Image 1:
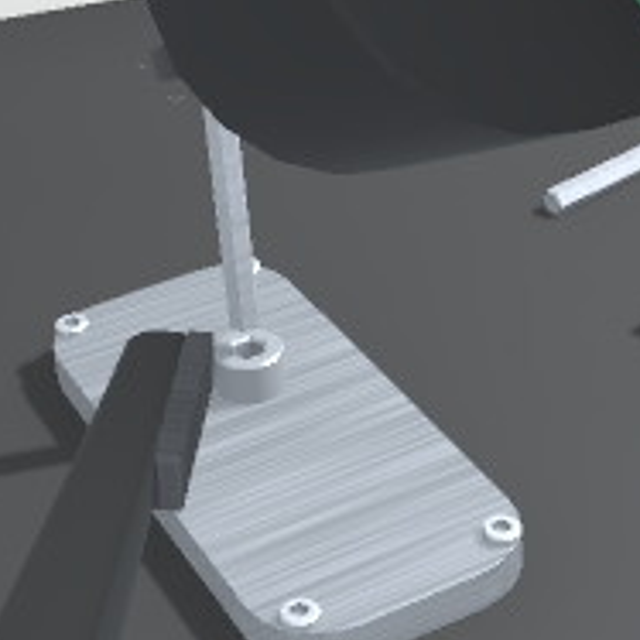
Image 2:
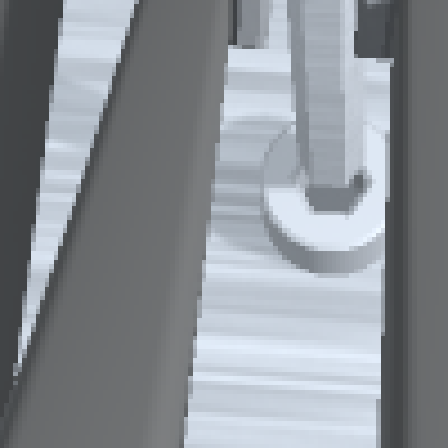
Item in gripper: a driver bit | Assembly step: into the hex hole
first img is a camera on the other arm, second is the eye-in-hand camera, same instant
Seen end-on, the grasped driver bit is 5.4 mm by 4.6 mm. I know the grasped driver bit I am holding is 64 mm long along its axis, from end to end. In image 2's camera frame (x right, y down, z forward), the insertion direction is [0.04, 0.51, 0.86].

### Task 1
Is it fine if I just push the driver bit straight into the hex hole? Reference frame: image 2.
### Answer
Yes. It's lined up and straight, so guide it straight in.
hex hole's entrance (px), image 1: (247,347)
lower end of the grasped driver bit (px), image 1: (245,324)
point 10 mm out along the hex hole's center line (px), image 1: (242,297)
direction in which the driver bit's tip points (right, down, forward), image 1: [0.07, 0.86, 0.50]
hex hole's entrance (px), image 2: (331,179)
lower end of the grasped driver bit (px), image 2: (331,160)
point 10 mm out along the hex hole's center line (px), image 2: (330,138)
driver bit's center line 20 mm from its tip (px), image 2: (327,71)
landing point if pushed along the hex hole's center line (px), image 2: (331,178)
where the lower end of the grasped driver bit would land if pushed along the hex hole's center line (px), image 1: (247,347)
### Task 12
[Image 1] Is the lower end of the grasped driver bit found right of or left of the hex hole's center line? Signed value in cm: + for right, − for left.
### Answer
0.00
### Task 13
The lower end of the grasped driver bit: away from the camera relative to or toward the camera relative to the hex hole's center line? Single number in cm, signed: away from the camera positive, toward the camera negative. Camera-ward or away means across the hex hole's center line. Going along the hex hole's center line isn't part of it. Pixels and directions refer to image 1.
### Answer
+0.01
